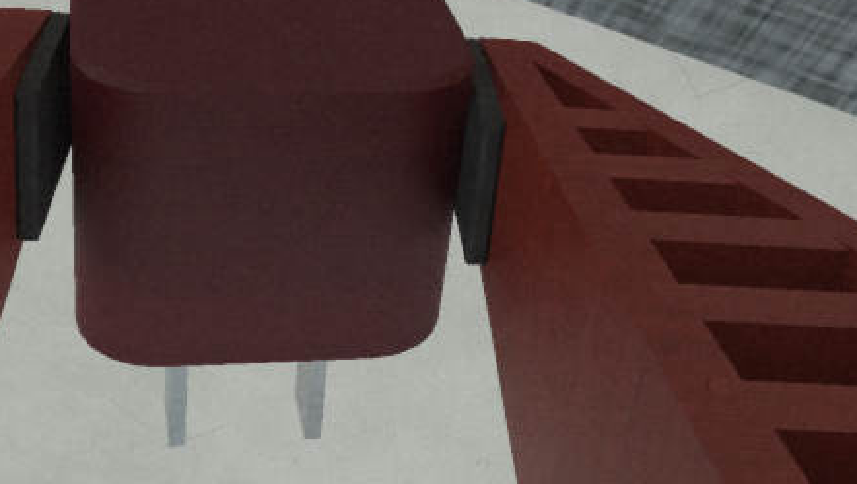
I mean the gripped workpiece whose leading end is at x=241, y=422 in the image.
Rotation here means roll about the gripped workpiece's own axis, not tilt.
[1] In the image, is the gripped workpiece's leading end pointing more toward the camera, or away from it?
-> away

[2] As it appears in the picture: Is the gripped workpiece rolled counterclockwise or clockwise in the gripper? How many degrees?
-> counterclockwise, 8°

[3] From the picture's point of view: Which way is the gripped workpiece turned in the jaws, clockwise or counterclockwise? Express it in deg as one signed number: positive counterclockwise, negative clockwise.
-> +8
